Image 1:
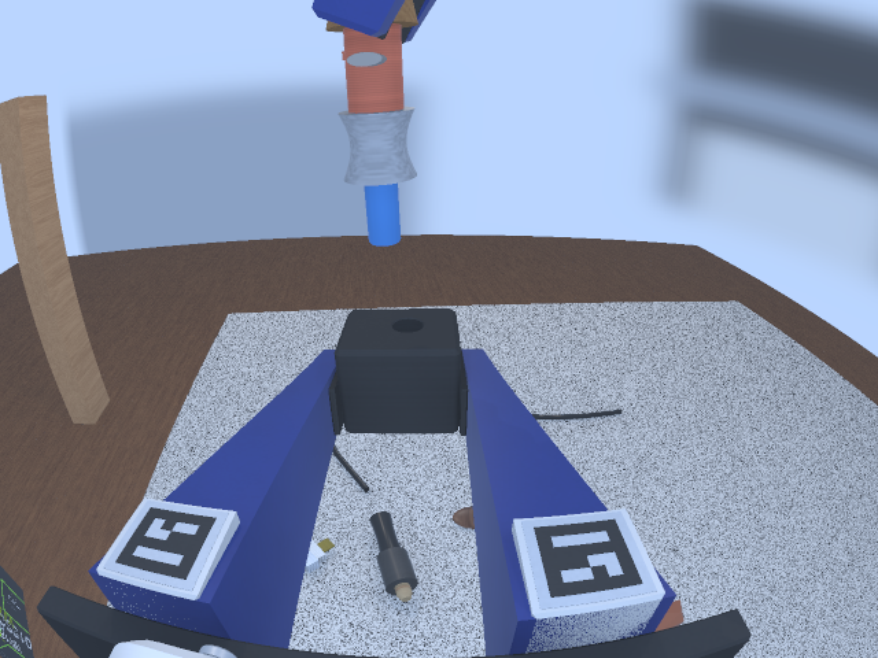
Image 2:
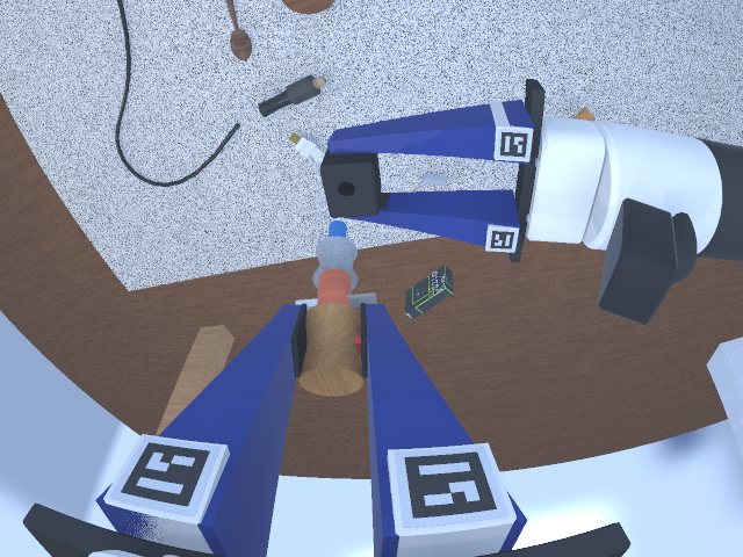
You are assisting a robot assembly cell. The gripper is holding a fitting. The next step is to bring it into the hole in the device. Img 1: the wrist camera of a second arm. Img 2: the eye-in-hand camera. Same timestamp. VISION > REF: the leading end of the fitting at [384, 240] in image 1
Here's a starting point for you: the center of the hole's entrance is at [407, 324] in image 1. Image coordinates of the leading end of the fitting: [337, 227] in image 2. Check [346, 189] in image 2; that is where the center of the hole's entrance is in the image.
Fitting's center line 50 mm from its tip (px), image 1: [372, 47]
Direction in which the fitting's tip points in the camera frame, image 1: [0.03, 0.84, 0.55]
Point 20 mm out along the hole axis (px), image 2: [341, 212]
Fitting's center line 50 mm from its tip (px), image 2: [333, 309]
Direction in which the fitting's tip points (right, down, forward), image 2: [-0.02, -0.72, 0.69]
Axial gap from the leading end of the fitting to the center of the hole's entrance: 24 mm
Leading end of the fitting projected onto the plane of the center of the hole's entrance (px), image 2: [344, 198]
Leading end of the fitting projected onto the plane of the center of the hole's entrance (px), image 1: [388, 321]
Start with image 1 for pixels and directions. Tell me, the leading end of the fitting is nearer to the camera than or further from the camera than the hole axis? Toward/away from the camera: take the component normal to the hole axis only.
Further
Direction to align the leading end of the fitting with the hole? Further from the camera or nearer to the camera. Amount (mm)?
Nearer, 2 mm
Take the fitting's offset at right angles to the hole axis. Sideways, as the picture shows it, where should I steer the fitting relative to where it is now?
Further right
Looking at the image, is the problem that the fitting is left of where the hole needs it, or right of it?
It's left of it.
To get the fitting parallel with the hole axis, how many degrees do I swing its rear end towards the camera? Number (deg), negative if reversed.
-6
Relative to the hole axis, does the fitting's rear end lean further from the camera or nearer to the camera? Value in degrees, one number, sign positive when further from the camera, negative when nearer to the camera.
-6
